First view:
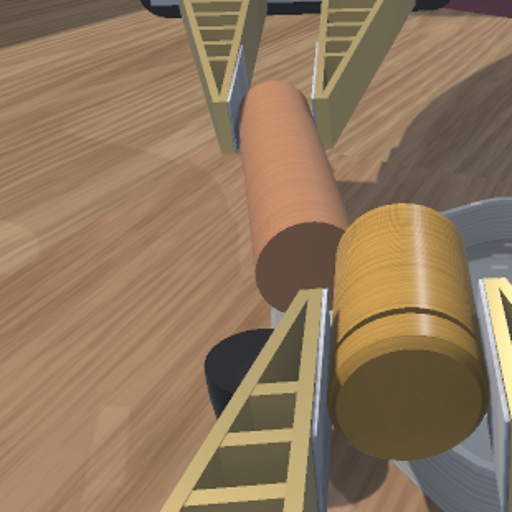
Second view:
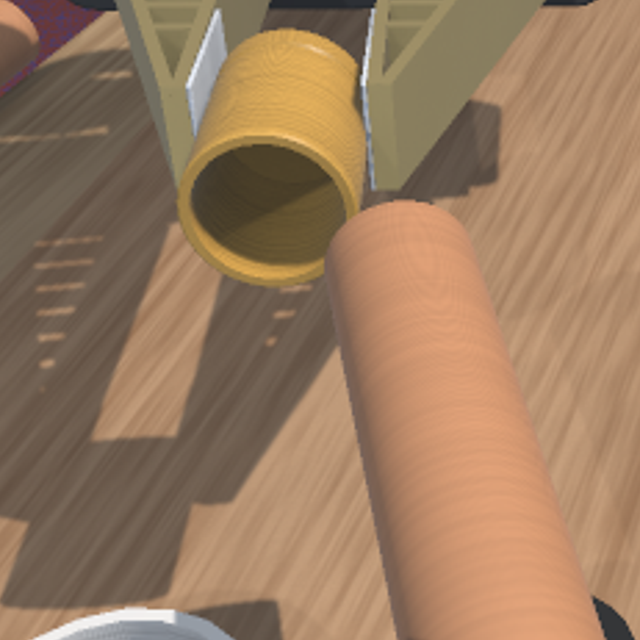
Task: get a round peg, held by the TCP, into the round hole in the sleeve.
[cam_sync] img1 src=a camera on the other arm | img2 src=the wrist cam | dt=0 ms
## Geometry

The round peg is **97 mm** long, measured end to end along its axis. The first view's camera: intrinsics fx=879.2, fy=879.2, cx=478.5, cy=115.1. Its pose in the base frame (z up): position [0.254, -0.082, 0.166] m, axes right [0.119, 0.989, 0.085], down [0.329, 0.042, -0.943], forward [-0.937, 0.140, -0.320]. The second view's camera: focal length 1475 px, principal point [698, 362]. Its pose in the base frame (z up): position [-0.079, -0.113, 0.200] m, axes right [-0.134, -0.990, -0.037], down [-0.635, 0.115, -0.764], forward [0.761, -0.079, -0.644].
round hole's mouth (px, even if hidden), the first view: [401, 258]
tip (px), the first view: [309, 269]
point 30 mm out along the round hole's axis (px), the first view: [397, 182]
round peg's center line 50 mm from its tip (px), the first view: [287, 174]
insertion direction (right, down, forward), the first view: [0.11, 0.42, -0.90]
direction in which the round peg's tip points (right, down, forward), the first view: [0.28, 0.32, -0.90]
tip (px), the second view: [400, 264]
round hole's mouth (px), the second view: [268, 213]
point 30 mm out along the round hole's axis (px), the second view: [242, 326]
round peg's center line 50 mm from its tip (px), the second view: [464, 504]
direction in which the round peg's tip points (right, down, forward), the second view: [-0.30, -0.61, 0.73]
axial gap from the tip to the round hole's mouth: 5.9 mm
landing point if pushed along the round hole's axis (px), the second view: [401, 243]
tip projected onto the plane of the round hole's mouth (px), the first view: [307, 287]

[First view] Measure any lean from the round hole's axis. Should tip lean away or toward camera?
away

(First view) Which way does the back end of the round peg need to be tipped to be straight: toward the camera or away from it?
The back end needs to be tipped toward the camera.

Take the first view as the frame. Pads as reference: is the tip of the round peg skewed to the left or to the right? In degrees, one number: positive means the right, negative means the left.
10

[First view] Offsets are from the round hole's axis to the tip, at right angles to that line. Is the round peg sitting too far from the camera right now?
Yes

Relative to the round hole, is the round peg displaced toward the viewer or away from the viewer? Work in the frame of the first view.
Away from the viewer

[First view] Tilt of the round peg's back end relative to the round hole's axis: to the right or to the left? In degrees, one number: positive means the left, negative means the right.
10

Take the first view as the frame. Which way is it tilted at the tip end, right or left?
right
